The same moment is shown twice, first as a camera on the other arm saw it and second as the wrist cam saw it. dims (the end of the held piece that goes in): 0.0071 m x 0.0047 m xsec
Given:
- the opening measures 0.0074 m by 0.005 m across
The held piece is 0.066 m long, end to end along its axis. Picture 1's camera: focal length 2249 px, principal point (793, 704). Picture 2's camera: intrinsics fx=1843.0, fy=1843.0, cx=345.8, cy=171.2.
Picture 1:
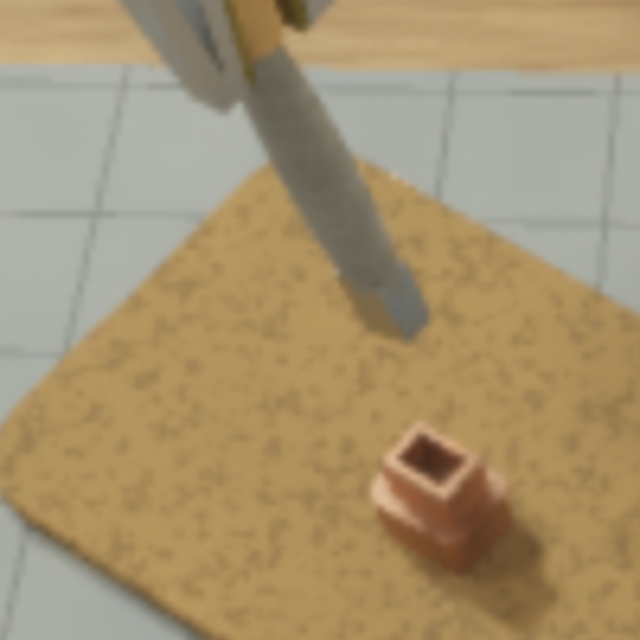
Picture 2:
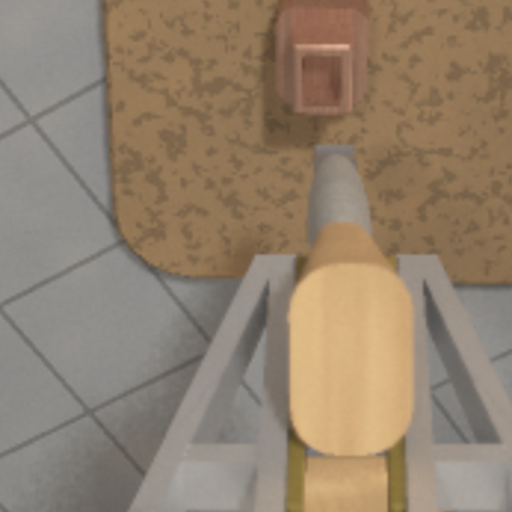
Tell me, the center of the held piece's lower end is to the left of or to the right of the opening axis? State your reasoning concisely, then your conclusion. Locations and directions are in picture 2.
Tip at (334, 174), opening at (321, 81)
Gap along the axis ≈ 23.7 mm
Pushed straight in, it lands at (335, 73)
Its miss has a component of 13.4 px right
Scale that way ≈ 7.95 px/mm
Offset = 13.4 / 7.95 = 1.7 mm
Answer: right

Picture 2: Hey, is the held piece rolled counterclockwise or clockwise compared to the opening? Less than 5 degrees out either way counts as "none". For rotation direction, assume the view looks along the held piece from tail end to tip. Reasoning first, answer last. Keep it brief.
Across its tip, its midline runs from (313, 174) to (354, 173)
Matched to the opening, that would run from (313, 173) to (354, 174)
So it's rolled about 1° counterclockwise
Answer: none

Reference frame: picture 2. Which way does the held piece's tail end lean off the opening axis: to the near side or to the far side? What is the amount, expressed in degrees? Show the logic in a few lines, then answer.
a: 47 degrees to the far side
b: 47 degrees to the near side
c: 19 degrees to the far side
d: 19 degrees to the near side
Tip at (334, 174)
50 mm back along its center line: (346, 303)
If it were straight, that would be at (331, 463)
The difference has a component of 141.4 px to the near side
At about 8.74 px/mm, that's 141.4 / 8.74 = 16.2 mm
Its tail end leans asin(16.2 / 50) = 19° that way, so its tip points to the far side
Answer: d

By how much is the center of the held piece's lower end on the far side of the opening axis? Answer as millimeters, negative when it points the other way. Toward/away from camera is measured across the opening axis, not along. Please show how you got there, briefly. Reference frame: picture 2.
Picture 2: tip at (334, 174), opening at (321, 81)
Picture 1: tip at (400, 324), opening at (431, 459)
Let g be the gap along the axis, d the offset away from picture 2's camera, and s the offset to the right in picture 2
s ≈ 1.7 mm
In picture 2 it looks 10.6 mm out along the axis: 0.49 g + 0.87 d - 0.01 s = 10.6
In picture 1 it looks 15.1 mm out along the axis: 0.57 g - 0.64 d + 0.52 s = 15.1
Solving: g = 23.7 mm, d = -1.1 mm
Answer: -1.1

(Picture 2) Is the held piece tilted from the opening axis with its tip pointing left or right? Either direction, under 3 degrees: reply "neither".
neither

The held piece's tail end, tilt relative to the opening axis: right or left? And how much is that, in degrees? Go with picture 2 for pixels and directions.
right, 1 degree
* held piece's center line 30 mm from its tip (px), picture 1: (282, 105)
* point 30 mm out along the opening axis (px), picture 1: (388, 304)
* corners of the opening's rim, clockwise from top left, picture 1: (419, 430), (468, 459), (442, 488), (393, 459)
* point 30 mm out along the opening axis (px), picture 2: (318, 211)
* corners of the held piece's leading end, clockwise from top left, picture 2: (313, 143), (354, 143), (354, 204), (313, 204)
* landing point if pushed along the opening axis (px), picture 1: (432, 445)

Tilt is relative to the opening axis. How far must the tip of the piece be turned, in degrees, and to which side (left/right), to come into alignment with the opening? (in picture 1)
11 degrees, left

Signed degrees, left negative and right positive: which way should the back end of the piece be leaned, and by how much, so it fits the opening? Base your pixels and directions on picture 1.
+11°
